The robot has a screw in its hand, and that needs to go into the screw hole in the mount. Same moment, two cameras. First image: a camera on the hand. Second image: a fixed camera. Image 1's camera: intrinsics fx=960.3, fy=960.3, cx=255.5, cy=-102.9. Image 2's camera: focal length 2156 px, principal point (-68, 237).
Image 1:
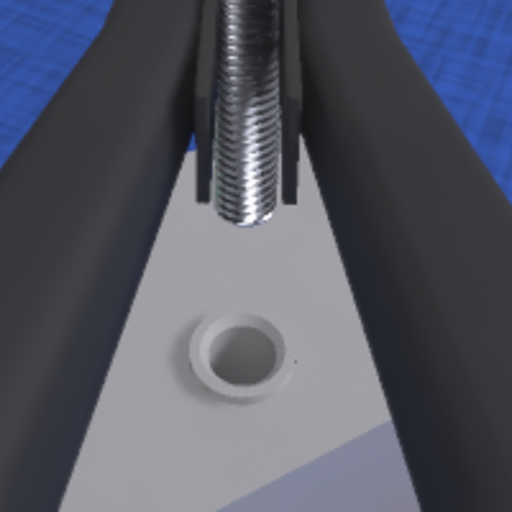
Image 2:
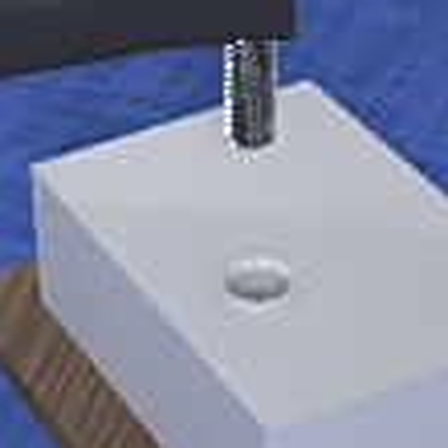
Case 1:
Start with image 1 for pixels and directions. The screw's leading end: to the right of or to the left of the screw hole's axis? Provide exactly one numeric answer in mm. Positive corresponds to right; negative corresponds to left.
-0.1
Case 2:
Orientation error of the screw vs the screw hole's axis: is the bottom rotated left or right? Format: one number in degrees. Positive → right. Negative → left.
0
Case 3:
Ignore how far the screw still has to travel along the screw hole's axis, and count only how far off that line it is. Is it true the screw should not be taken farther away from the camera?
No
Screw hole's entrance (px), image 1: (242, 349)
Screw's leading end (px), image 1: (244, 205)
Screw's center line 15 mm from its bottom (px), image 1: (247, 106)
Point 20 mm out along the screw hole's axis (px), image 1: (244, 242)
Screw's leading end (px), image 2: (249, 137)
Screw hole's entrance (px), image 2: (258, 279)
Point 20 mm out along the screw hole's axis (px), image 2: (257, 177)
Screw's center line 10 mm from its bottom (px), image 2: (250, 83)
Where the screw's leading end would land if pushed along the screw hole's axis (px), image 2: (250, 278)
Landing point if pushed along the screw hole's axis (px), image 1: (241, 357)
